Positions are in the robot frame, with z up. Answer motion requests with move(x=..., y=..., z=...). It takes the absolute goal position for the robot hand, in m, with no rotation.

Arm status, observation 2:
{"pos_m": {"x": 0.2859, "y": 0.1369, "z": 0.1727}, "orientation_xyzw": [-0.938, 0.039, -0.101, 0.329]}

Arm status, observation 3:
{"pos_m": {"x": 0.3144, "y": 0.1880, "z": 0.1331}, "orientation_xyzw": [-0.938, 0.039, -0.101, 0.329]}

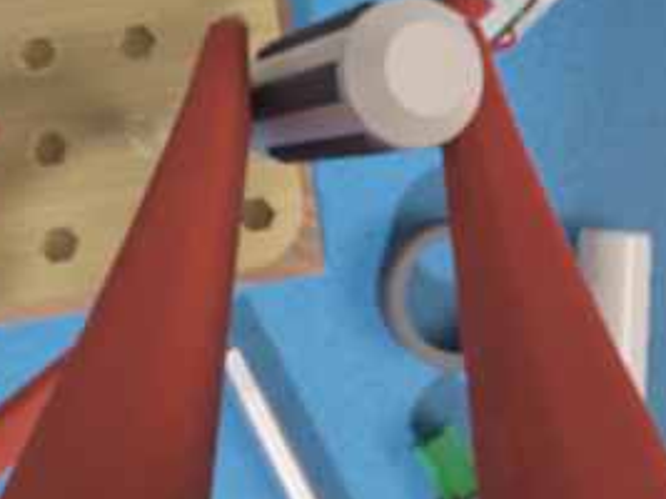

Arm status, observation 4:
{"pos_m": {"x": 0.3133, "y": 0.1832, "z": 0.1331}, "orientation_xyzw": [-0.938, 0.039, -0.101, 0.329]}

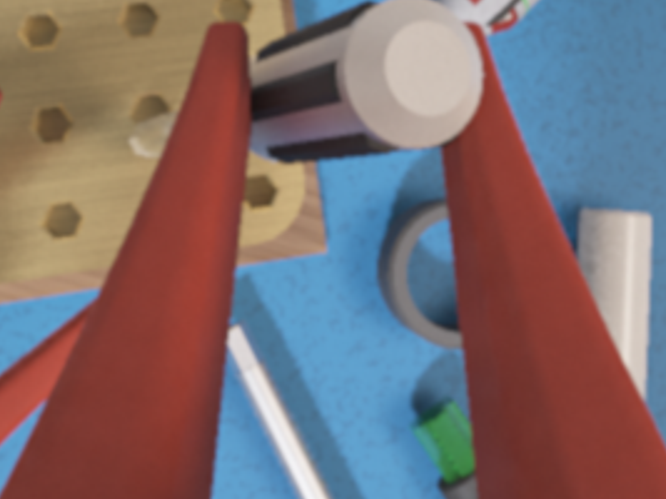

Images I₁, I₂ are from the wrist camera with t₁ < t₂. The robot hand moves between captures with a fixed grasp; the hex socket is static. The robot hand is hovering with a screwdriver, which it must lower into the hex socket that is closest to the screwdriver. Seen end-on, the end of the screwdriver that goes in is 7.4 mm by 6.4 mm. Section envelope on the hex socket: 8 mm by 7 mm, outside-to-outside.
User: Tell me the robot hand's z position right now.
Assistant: 0.1331
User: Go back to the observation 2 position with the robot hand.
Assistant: move(x=0.2859, y=0.1369, z=0.1727)
